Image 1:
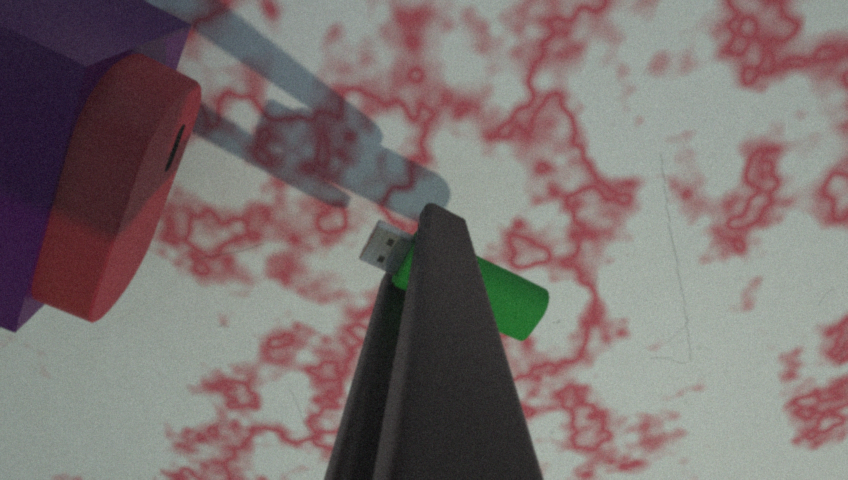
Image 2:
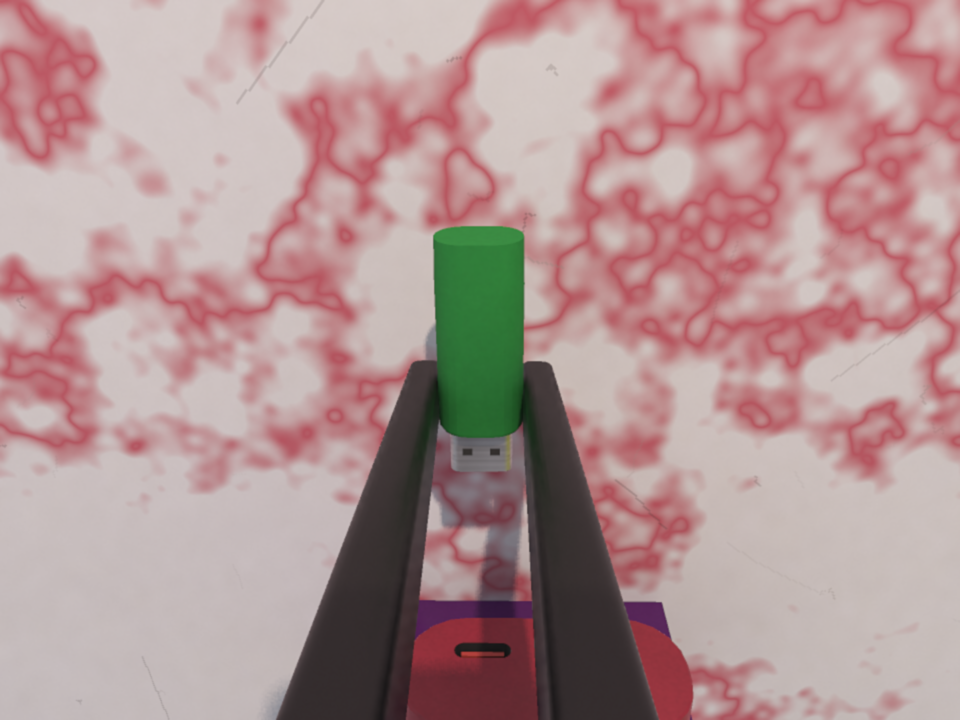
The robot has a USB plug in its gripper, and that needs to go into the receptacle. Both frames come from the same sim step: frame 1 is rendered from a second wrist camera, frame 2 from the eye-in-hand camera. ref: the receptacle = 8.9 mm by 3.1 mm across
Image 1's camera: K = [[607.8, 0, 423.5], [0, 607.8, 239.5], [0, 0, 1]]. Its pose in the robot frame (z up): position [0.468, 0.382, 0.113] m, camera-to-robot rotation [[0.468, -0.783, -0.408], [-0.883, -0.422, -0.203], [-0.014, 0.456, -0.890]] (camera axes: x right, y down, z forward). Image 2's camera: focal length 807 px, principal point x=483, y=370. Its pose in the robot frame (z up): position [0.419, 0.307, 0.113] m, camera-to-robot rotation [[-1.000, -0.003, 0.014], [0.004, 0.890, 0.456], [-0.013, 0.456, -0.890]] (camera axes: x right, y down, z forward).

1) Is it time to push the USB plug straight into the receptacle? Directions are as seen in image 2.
Yes. It's lined up and straight, so guide it straight in.
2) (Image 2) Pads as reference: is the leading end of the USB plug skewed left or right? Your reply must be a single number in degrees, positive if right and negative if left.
1
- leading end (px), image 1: x=368, y=239
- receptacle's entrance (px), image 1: x=174, y=148
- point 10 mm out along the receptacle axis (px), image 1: x=234, y=176
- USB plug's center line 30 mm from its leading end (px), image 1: x=519, y=308
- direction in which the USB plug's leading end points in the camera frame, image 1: [-0.89, -0.42, -0.20]
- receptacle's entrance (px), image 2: x=482, y=650
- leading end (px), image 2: x=481, y=467
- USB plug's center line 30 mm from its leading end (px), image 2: x=478, y=257
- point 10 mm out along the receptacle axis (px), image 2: x=482, y=601
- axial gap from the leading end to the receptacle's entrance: 34 mm
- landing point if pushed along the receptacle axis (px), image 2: x=482, y=650
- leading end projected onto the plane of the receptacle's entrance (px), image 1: x=174, y=148
